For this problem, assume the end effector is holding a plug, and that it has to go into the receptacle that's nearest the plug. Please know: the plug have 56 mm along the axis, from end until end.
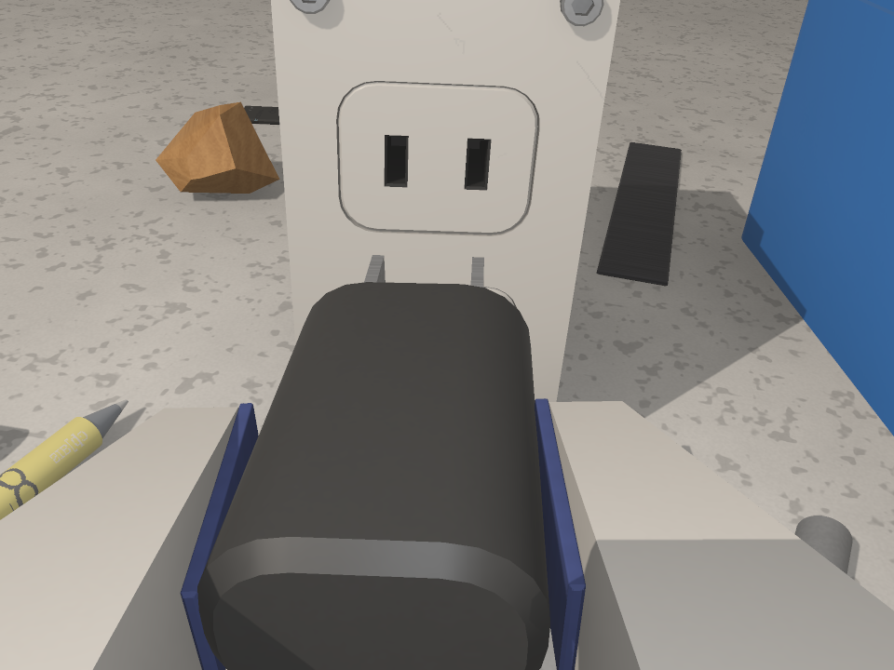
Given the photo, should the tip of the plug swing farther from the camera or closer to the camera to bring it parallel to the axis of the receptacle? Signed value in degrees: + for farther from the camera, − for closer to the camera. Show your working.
If it were straight, the plug would be seen about 30° from end-on
It's seen about 27° from end-on
Its rear end leans 30 - 27 = 3° closer to the camera, so its tip points farther from the camera
Final answer: -3
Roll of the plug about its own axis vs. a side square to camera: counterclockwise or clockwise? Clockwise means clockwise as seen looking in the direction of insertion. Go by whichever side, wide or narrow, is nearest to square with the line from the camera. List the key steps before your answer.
Across its tip, its midline runs from (373, 275) to (483, 278)
Square to the camera, that would run from (374, 268) to (482, 285)
So it's rolled about 9° counterclockwise
Final answer: Counterclockwise
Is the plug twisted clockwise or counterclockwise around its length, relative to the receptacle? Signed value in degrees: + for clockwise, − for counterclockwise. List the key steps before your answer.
Across its tip, its midline runs from (373, 275) to (483, 278)
Matched to the receptacle, that would run from (373, 273) to (483, 280)
So it's rolled about 3° counterclockwise
Final answer: -3
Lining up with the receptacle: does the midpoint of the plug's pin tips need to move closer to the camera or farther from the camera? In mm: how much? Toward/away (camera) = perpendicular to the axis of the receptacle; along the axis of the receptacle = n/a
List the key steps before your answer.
Tip at (428, 277), receptacle at (436, 163)
Gap along the axis ≈ 28.8 mm
Pushed straight in, it lands at (428, 185)
Its miss has a component of 22.7 px farther from the camera
Scale that way ≈ 5.96 px/mm
Offset = 22.7 / 5.96 = 3.8 mm
Final answer: Closer, 3.8 mm
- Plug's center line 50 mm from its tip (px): (381, 576)
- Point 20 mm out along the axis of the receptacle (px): (438, 219)
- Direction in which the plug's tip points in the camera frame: [0.05, -0.52, 0.85]
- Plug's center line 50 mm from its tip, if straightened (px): (428, 601)
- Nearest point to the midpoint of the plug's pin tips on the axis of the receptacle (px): (438, 250)
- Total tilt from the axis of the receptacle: 5°
